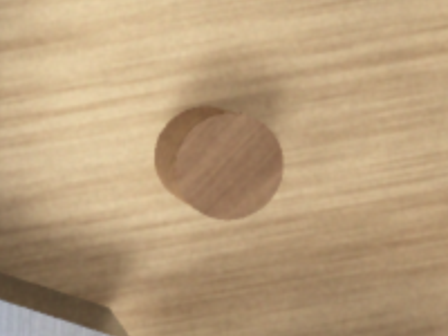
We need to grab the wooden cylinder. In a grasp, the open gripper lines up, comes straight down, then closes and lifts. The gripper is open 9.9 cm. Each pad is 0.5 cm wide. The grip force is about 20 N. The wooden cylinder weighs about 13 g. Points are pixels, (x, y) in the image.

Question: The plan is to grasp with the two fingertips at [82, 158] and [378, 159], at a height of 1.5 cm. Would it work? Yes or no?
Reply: Yes
